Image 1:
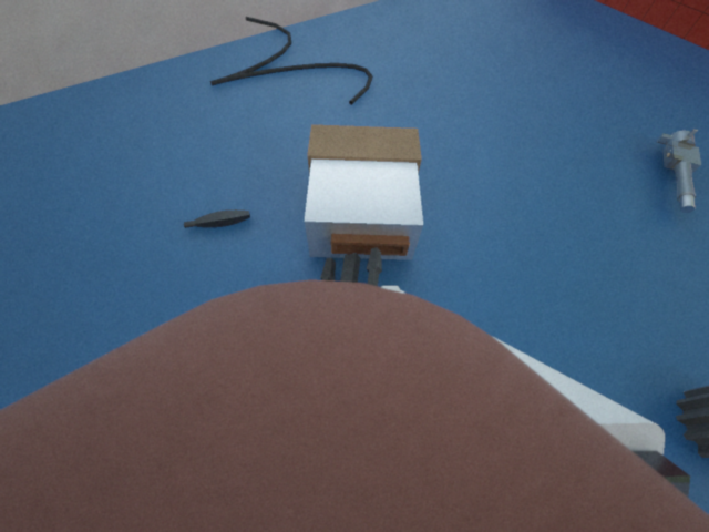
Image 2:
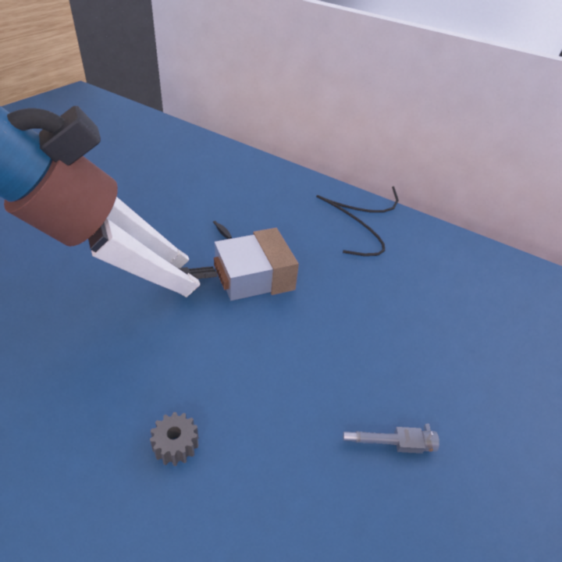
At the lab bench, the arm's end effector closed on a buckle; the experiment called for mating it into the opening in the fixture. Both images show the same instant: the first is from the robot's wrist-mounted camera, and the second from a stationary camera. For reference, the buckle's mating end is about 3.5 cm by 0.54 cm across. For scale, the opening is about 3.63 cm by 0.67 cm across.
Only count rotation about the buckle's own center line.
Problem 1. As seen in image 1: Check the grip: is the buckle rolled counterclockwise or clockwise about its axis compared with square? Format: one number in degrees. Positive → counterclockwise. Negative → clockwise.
27
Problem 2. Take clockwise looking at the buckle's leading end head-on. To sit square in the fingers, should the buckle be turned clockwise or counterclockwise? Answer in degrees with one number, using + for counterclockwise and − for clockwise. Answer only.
27
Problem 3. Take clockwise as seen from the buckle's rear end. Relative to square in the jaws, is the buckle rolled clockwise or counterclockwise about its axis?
Counterclockwise
